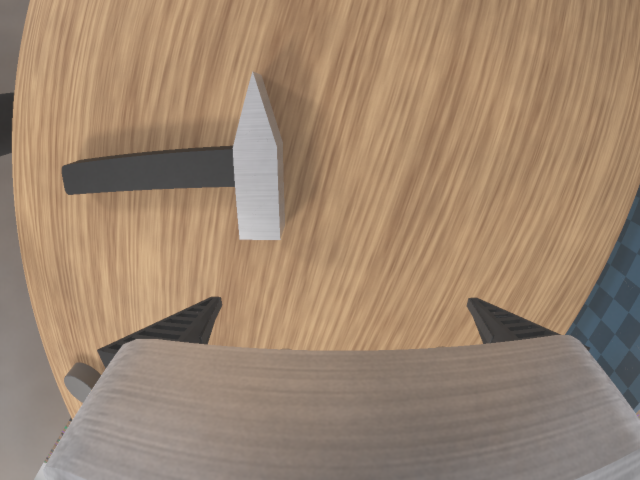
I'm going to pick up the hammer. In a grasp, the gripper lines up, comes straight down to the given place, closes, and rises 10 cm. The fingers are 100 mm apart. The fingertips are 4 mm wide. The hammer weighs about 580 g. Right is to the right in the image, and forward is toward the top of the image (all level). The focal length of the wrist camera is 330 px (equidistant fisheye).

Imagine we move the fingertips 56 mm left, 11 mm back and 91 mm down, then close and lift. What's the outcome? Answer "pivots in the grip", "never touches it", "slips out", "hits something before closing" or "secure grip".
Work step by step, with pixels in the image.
Open fingertips: (184, 237) and (330, 238)
Their height above the table: 33 mm
Way in: clear.
Between the pads: nothing. They close 5 mm short of it.
Answer: never touches it
